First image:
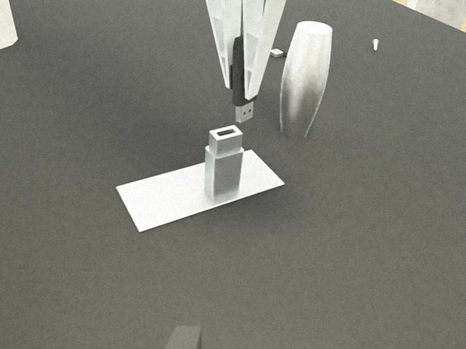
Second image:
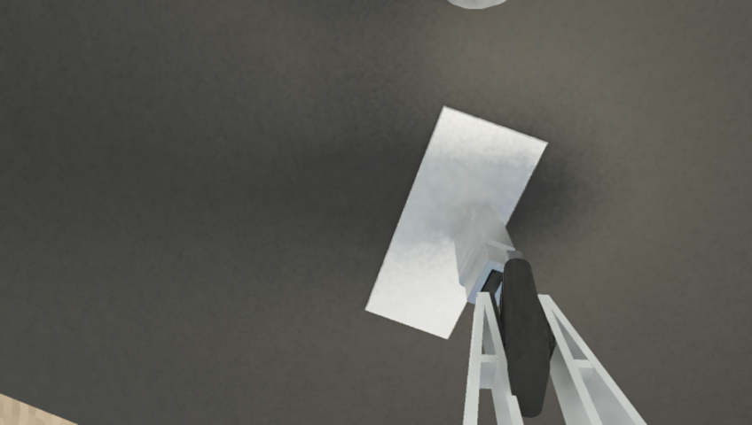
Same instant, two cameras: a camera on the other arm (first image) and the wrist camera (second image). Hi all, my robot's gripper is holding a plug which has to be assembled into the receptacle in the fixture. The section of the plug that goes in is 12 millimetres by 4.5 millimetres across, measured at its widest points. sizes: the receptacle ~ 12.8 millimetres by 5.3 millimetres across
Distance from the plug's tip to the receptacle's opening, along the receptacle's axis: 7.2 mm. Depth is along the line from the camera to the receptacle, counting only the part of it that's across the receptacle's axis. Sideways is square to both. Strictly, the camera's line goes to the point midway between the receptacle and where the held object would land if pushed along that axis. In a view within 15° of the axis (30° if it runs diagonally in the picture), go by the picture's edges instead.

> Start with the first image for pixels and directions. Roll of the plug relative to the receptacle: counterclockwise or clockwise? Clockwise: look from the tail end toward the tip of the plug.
counterclockwise

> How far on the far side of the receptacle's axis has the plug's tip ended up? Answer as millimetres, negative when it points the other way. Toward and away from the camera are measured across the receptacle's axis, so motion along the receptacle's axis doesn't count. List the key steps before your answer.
The first image: tip at (244, 119), receptacle at (226, 132)
The second image: tip at (511, 267), receptacle at (491, 285)
Let g be the gap along the axis, d the offset away from the first image's camera, and s the offset to the right in the first image
s ≈ 10.7 mm
In the first image it looks 9.5 mm out along the axis: 0.84 g + 0.55 d - 0.01 s = 9.5
In the second image it looks -4.5 mm out along the axis: 0.54 g - 0.79 d - 0.3 s = -4.5
Solving: g = 7.2 mm, d = 6.5 mm
Answer: 6.5

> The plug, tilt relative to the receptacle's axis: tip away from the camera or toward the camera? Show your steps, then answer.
Tip at (244, 119)
10 mm back along its center line: (244, 104)
If it were straight, that would be at (245, 105)
The difference has a component of 0.7 px away from the camera
At about 0.79 px/mm, that's 0.7 / 0.79 = 0.9 mm
Its tail end leans asin(0.9 / 10) = 5° that way, so its tip points toward the camera
Answer: toward

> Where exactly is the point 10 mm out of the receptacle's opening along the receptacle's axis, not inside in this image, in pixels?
(227, 119)

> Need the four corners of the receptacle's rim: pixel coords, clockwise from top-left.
(215, 132), (232, 128), (236, 132), (219, 136)

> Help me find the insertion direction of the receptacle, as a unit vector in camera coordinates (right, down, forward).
[-0.08, 0.78, 0.62]

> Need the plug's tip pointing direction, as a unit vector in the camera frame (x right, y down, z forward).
[0.00, 0.84, 0.55]

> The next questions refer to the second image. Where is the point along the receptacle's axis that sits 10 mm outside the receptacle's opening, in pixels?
(495, 302)

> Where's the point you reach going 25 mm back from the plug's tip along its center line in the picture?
(518, 310)

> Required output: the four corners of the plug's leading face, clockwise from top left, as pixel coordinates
(506, 249), (521, 251), (516, 284), (502, 282)

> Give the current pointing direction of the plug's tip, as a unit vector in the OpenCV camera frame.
[0.25, -0.34, 0.91]

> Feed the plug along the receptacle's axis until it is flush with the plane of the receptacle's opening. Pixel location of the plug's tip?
(507, 256)

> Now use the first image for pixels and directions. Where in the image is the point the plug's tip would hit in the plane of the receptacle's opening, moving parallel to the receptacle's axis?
(243, 128)

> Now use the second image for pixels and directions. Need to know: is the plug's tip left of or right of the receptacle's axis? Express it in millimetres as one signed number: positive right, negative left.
8.2
